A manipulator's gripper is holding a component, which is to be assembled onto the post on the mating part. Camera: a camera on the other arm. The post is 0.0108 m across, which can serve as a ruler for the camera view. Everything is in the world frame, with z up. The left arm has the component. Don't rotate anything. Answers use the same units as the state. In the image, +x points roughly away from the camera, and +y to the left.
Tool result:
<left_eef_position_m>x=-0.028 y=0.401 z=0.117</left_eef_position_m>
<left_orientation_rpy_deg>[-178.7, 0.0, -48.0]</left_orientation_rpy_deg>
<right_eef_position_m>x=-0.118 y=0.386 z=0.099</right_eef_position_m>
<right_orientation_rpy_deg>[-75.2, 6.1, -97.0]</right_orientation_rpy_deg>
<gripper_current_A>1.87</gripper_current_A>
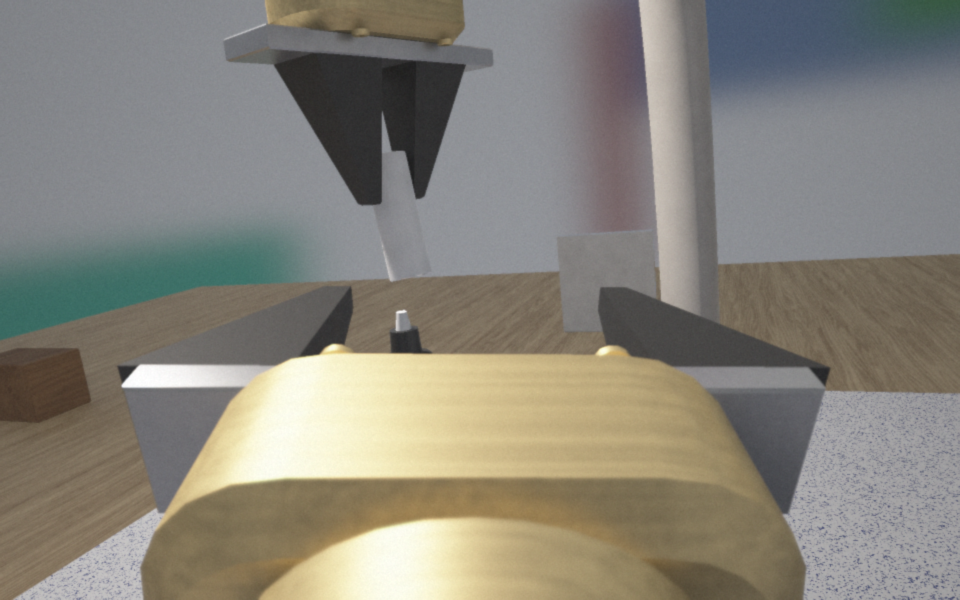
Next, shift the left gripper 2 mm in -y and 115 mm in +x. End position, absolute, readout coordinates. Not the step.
x=0.087 y=0.399 z=0.117
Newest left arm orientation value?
[-178.7, 0.0, -48.0]
